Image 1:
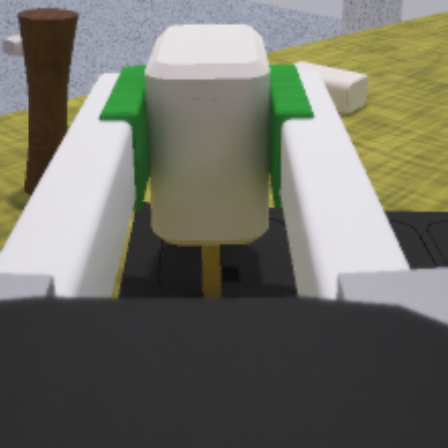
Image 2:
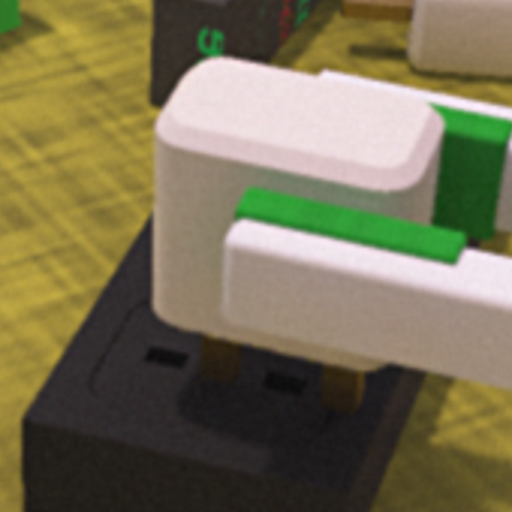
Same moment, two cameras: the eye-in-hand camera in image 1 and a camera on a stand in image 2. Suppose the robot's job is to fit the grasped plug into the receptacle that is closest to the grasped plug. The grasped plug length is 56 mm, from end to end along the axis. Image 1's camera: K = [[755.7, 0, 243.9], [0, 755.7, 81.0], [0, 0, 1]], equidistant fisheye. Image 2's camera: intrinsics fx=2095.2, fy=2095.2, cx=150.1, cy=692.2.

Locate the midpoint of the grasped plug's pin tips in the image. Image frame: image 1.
(212, 269)
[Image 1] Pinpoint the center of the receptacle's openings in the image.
(227, 252)
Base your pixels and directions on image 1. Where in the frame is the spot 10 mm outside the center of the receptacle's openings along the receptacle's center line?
(230, 217)
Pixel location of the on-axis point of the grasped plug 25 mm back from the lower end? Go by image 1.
(210, 174)
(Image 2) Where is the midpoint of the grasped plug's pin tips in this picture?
(280, 390)
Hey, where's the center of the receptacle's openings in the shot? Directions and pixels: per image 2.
(224, 368)
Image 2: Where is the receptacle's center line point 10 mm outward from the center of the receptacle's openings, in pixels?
(227, 322)
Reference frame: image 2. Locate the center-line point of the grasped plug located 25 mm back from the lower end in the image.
(288, 274)
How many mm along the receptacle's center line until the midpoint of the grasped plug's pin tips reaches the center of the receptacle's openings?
1.2 mm
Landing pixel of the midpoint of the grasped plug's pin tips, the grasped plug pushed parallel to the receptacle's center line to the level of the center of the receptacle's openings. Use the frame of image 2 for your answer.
(279, 395)
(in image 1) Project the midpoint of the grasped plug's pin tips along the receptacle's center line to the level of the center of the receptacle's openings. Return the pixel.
(212, 273)
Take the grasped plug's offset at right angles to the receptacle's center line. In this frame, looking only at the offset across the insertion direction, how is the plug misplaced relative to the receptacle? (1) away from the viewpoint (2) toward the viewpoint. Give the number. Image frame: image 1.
2
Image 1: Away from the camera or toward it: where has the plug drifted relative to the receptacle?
Toward it
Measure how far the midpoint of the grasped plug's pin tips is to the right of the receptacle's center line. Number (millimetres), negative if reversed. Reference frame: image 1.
-3.5
